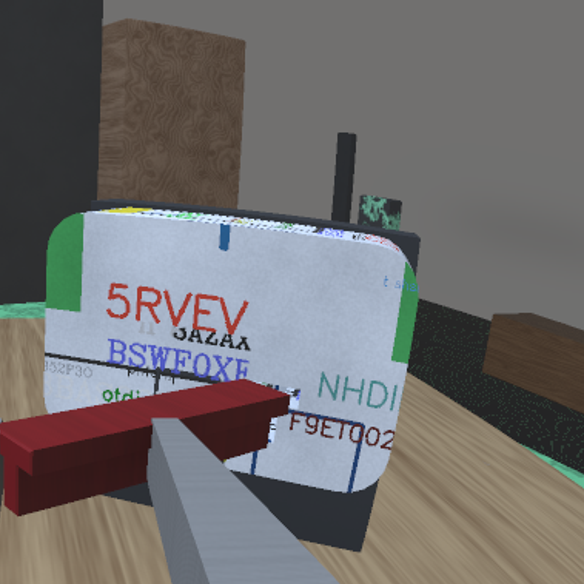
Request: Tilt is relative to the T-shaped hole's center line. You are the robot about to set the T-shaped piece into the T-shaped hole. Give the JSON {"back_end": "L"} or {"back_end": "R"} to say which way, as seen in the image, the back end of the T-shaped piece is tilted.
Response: {"back_end": "L"}
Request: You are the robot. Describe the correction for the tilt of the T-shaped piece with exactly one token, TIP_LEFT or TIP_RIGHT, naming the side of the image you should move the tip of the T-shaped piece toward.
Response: TIP_LEFT
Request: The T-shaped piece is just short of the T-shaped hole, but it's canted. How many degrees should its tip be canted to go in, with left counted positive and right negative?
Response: +30.4°
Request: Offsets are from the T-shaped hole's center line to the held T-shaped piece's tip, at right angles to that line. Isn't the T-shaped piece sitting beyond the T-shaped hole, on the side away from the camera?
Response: No
